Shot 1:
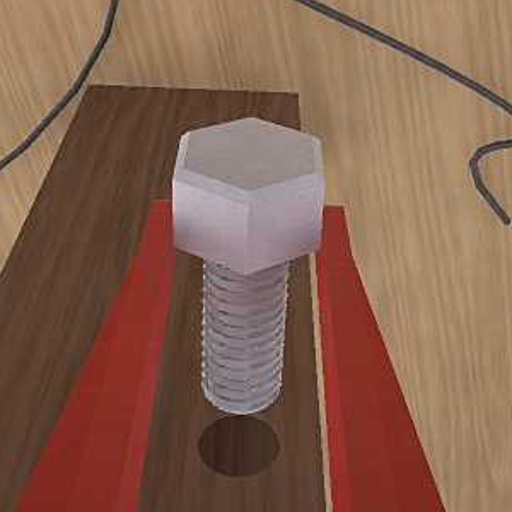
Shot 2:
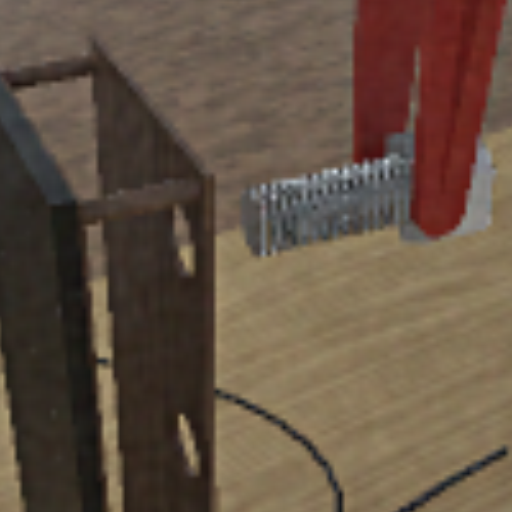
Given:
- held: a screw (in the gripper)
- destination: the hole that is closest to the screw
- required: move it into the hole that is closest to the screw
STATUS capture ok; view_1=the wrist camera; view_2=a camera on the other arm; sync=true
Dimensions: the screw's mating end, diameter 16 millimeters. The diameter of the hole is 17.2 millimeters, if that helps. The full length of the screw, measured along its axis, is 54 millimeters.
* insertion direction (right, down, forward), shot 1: [-0.07, 0.90, 0.43]
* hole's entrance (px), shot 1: (239, 441)

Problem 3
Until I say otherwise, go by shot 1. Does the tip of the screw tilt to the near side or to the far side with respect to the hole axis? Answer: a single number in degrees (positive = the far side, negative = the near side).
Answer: 0
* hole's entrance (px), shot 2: (186, 236)
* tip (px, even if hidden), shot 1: (241, 384)
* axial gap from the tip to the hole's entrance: 0.015 m
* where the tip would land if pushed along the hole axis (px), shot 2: (186, 237)
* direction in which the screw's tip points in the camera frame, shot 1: [-0.06, 0.90, 0.43]
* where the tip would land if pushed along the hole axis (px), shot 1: (239, 440)
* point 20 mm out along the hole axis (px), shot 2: (270, 218)
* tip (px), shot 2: (251, 223)
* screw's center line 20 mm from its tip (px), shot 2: (334, 205)
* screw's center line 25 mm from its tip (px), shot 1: (245, 284)
